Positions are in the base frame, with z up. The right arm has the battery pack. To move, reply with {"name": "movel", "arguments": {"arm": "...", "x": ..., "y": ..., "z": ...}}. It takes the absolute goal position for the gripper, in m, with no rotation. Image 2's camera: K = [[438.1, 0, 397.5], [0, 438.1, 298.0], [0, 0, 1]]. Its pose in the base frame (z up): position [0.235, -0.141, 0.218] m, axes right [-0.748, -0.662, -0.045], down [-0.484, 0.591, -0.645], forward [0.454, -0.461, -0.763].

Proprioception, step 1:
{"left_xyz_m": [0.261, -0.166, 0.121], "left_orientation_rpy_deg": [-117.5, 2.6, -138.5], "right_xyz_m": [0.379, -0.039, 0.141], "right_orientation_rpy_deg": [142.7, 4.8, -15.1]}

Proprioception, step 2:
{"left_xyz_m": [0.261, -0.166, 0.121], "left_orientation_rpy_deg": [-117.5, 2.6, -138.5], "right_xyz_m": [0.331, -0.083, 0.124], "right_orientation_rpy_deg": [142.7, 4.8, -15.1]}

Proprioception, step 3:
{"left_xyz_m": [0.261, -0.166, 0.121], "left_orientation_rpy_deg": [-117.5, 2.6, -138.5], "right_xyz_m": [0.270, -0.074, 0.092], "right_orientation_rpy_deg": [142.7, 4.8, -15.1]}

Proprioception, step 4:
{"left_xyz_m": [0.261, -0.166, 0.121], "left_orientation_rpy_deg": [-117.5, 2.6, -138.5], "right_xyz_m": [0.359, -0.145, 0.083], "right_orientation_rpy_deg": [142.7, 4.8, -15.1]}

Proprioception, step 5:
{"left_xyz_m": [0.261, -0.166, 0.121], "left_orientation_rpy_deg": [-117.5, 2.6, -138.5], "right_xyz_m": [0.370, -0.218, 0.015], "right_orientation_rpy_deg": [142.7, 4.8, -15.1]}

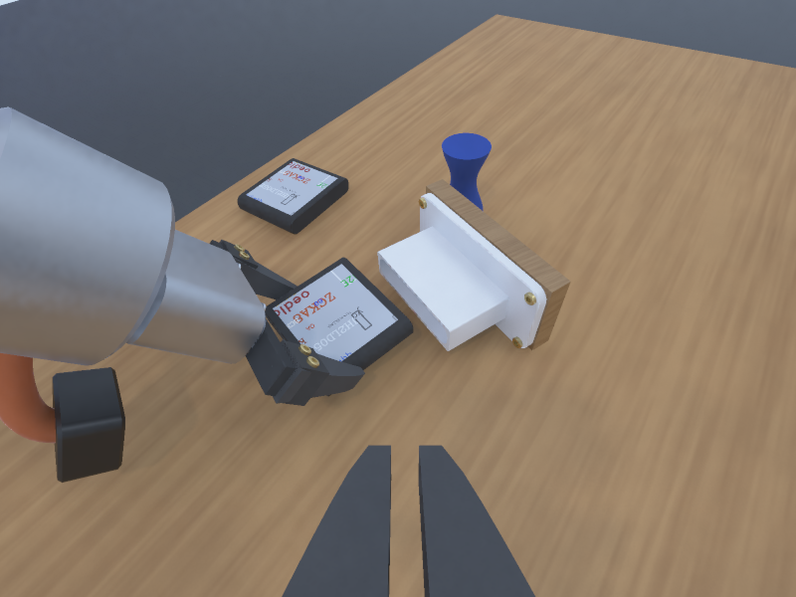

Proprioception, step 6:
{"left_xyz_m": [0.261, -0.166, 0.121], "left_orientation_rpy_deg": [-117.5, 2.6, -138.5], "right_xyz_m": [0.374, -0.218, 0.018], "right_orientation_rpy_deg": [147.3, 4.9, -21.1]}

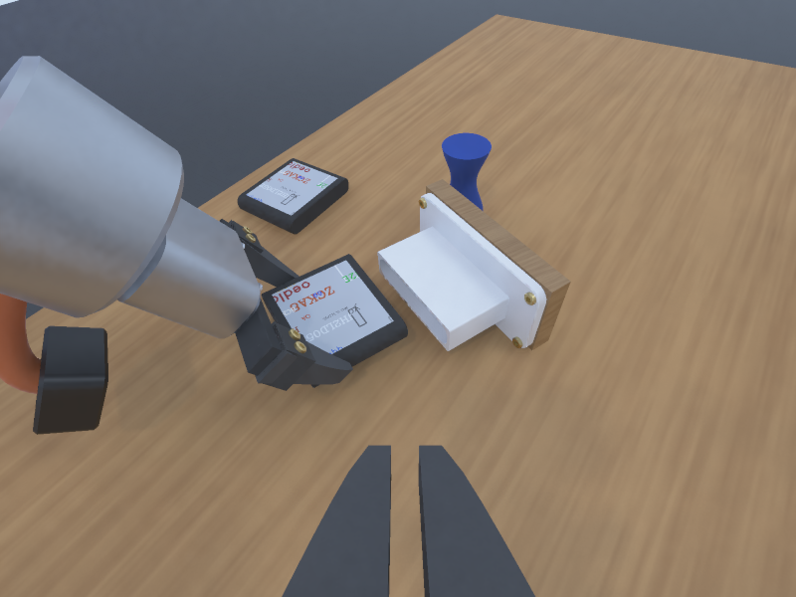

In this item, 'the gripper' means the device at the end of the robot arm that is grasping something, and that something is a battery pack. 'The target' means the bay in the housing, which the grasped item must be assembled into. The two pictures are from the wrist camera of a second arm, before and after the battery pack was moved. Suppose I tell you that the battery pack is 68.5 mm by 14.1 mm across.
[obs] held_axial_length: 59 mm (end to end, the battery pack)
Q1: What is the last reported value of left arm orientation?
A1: [-117.5, 2.6, -138.5]
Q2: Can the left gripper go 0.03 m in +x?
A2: {"name": "movel", "arguments": {"arm": "left", "x": 0.291, "y": -0.166, "z": 0.121}}
